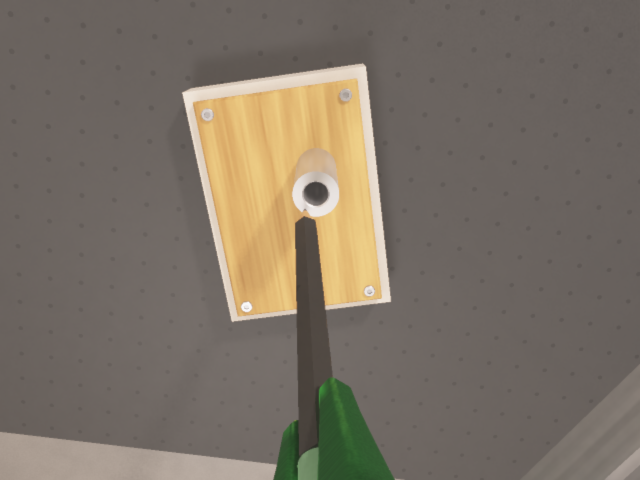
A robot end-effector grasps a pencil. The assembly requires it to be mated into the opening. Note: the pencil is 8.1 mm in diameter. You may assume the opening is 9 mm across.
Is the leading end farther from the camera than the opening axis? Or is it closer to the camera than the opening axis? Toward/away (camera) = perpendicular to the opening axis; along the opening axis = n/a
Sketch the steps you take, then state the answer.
Leading end at (304, 209), opening at (315, 194)
Gap along the axis ≈ 0.2 mm
Pushed straight in, it lands at (304, 209)
Its miss has a component of 15.6 px farther from the camera
Scale that way ≈ 2.68 px/mm
Offset = 15.6 / 2.68 = 5.8 mm
So: farther

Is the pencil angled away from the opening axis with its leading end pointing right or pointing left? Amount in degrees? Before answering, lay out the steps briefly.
Leading end at (304, 209)
50 mm back along its center line: (309, 274)
If it were straight, that would be at (301, 263)
The difference has a component of 8.4 px right
At about 3.57 px/mm, that's 8.4 / 3.57 = 2.4 mm
Its back end leans asin(2.4 / 50) = 3° that way, so its leading end points left
So: left, 3°

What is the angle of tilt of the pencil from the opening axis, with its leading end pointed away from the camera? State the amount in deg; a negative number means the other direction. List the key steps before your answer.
If it were straight, the pencil would be seen about 17° from end-on
It's seen about 21° from end-on
Its back end leans 21 - 17 = 4° farther from the camera, so its leading end points closer to the camera
So: -4

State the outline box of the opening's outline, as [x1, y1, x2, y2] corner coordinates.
[303, 182, 328, 206]

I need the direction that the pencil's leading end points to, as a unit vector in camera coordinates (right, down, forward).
[-0.05, -0.41, 0.91]

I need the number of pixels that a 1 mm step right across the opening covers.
2.8

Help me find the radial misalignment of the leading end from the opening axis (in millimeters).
6.9 mm

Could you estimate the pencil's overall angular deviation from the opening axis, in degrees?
5°
